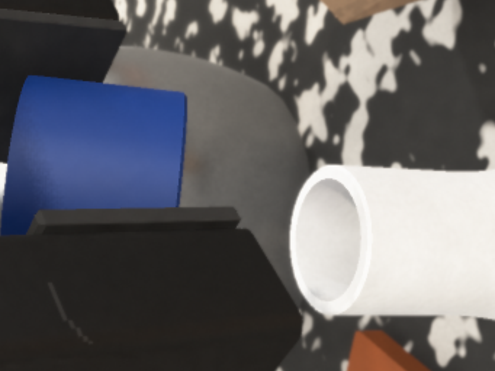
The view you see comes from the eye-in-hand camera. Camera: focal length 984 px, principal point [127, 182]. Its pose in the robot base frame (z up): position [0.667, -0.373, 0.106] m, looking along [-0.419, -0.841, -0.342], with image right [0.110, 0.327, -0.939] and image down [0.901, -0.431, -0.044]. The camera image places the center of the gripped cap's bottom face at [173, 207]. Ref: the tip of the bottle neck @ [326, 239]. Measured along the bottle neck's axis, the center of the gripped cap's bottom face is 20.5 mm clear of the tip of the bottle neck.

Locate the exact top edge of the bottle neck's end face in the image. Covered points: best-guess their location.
[328, 164]
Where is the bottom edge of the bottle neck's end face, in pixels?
[324, 314]
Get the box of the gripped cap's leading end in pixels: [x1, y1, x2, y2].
[159, 93, 187, 322]
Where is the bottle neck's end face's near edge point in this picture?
[369, 242]
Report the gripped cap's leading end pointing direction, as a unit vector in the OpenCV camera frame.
[0.99, 0.11, 0.00]
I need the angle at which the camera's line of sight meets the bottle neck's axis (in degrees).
59°
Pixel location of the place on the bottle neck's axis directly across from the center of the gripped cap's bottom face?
[145, 234]
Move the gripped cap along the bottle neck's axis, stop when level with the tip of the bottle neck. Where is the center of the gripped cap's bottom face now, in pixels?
[364, 214]
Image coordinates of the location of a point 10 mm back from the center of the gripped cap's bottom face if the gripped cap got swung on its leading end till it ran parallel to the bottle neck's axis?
[68, 203]
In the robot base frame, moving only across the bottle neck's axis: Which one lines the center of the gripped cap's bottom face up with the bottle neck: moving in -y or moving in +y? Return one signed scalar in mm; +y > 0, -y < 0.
-7.4
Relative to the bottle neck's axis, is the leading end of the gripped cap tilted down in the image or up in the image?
Down
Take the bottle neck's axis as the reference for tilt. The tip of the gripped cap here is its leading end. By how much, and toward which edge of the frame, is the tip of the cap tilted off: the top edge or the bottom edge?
5° toward the bottom edge
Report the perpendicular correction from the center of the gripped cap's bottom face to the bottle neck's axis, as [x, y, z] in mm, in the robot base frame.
[-0.4, -7.4, 0.0]
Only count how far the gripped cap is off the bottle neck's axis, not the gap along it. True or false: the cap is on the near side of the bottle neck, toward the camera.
True
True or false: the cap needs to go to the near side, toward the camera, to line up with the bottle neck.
False
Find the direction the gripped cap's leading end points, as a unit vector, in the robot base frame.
[0.21, 0.28, -0.94]
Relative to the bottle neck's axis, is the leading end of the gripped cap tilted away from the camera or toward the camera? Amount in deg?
Toward, 20°
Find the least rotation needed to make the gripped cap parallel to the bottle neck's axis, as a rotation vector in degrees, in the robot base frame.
[-16, 12, 0]
